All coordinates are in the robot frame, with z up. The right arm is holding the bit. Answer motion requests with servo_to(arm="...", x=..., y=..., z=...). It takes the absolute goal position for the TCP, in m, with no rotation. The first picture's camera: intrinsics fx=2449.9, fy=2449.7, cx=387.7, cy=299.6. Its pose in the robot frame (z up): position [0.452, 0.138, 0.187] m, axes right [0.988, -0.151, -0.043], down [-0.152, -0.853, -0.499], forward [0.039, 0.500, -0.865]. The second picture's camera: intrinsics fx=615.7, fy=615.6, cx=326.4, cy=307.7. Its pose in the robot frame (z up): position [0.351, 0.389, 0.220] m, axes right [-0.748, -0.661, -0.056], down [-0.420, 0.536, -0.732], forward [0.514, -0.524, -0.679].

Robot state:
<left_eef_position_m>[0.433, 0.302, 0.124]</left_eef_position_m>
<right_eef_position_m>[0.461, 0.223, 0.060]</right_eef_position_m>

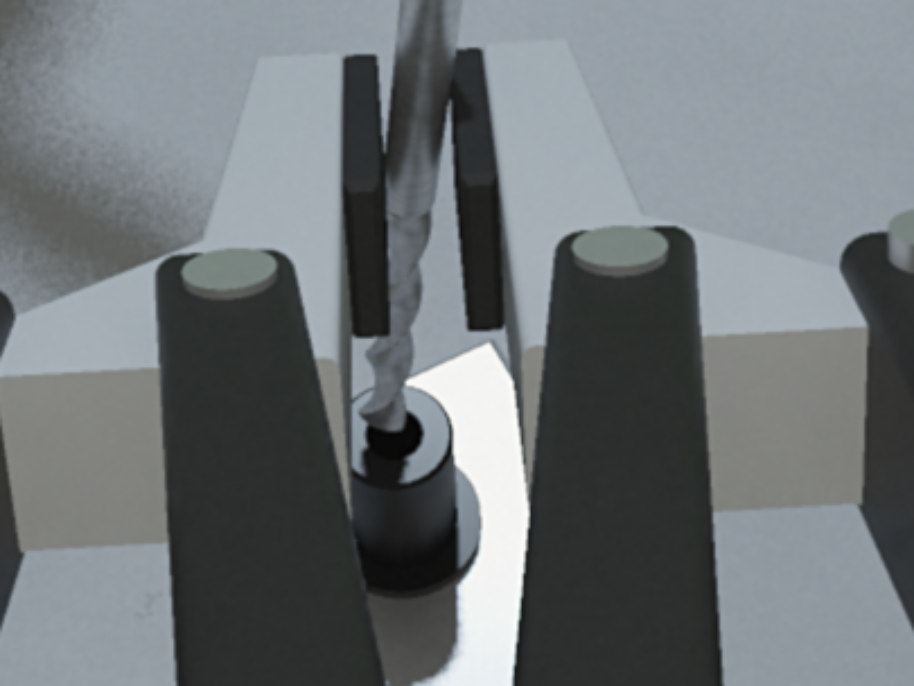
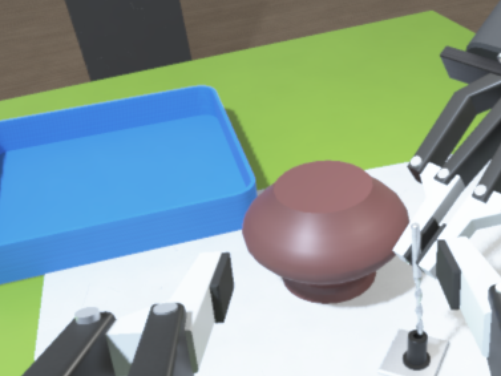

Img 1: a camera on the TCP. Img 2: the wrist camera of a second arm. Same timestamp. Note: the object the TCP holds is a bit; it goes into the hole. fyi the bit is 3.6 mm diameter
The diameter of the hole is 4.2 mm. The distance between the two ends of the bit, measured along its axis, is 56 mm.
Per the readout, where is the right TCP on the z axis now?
0.060
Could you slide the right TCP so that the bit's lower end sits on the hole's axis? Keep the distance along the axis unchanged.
servo_to(arm="right", x=0.462, y=0.223, z=0.060)
